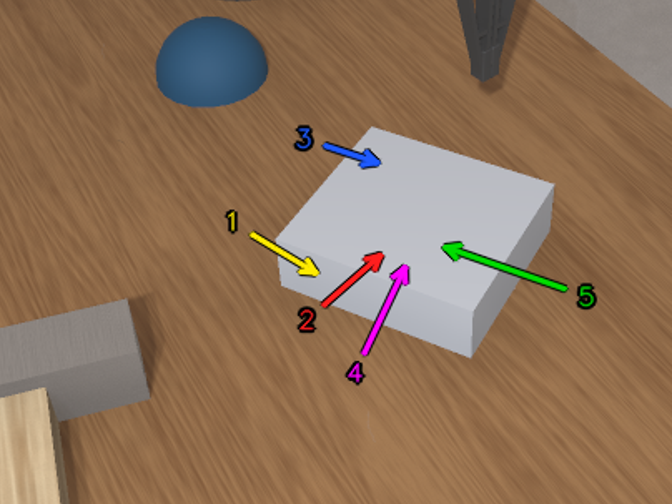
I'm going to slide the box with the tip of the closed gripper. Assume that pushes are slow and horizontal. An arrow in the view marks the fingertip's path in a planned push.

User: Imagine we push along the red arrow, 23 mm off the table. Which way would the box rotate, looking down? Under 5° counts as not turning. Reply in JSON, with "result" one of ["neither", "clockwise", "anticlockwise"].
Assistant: {"result": "neither"}
